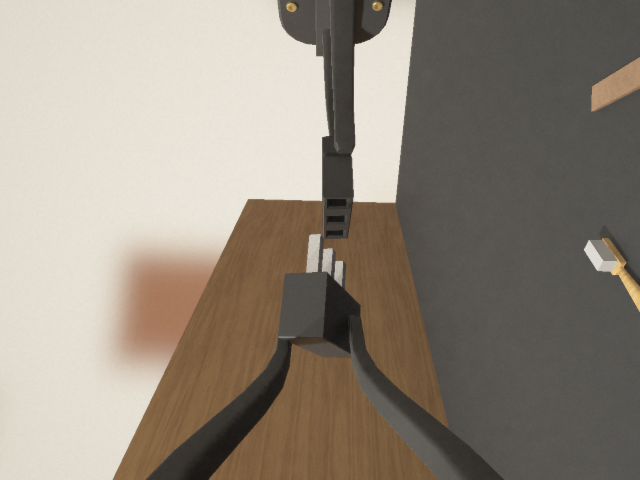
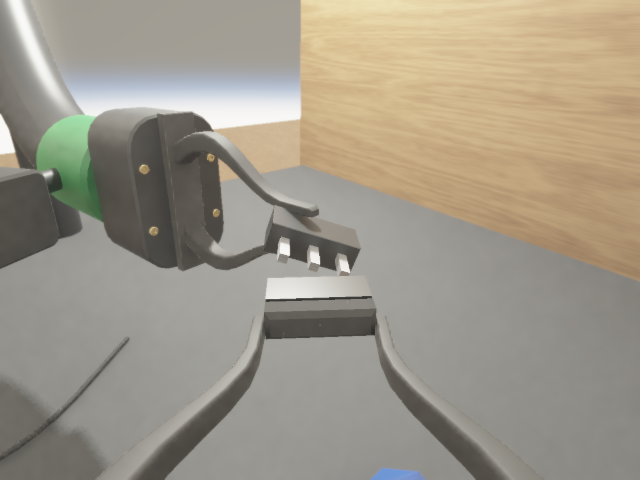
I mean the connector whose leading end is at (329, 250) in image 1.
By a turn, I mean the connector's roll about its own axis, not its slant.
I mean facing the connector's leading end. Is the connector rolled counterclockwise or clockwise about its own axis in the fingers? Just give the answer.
Clockwise

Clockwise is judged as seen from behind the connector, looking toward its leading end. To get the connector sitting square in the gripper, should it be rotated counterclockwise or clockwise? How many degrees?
19 degrees clockwise

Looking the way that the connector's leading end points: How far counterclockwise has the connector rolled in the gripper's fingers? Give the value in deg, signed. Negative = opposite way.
19

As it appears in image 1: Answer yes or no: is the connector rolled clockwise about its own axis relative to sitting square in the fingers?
No
